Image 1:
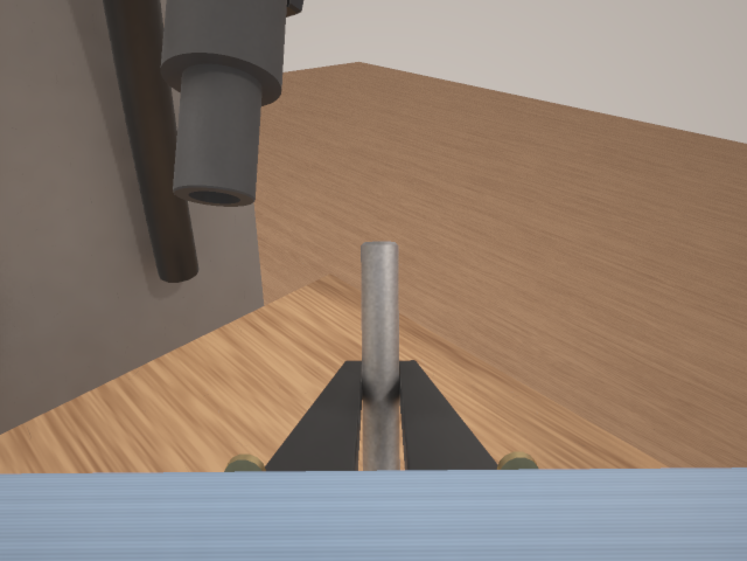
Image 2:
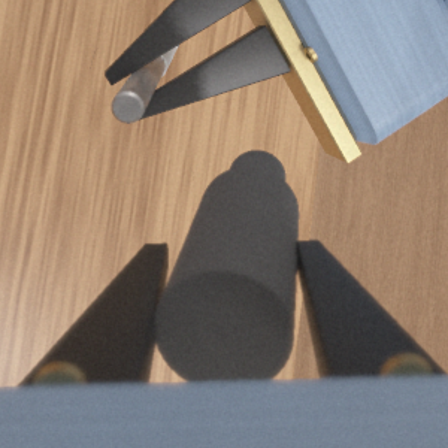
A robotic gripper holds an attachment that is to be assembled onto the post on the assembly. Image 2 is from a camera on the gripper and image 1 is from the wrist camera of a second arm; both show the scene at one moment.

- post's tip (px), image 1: (379, 242)
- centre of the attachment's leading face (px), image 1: (214, 197)
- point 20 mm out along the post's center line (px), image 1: (378, 148)
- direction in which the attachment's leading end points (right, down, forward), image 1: [-0.04, 0.99, -0.10]
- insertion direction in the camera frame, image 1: [0.01, 1.00, 0.01]
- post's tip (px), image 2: (127, 108)
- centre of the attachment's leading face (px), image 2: (257, 176)
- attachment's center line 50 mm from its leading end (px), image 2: (234, 283)
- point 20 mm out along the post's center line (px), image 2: (113, 131)
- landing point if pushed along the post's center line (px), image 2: (256, 167)
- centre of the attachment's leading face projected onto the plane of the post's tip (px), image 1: (215, 237)
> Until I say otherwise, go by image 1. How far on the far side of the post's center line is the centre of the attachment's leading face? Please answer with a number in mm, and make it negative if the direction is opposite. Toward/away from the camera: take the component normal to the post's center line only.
-15.3
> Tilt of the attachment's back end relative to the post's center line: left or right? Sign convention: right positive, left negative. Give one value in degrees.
3.4
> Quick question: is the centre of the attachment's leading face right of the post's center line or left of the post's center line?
left
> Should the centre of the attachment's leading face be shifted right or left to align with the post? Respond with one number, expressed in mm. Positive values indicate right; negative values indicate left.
31.3
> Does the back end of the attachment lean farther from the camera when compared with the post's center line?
yes
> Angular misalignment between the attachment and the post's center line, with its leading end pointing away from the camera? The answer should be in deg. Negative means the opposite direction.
-6.2
